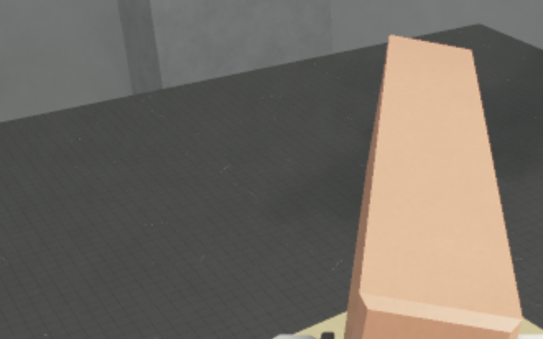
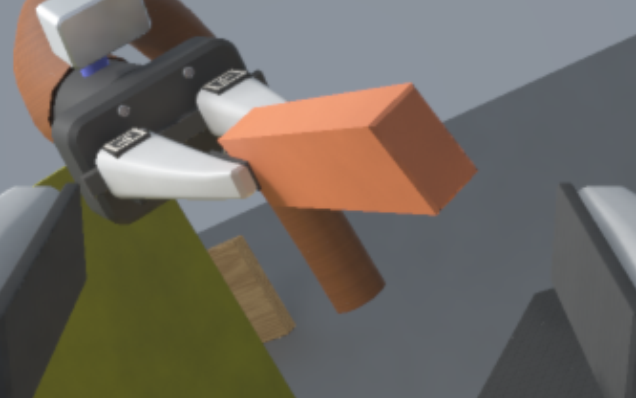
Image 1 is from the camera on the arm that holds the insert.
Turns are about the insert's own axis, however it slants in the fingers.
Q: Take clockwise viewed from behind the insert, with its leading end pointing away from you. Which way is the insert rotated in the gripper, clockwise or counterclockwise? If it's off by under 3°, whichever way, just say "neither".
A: clockwise
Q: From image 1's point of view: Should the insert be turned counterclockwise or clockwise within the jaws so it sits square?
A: counterclockwise
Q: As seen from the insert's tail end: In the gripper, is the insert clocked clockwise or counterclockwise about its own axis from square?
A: clockwise
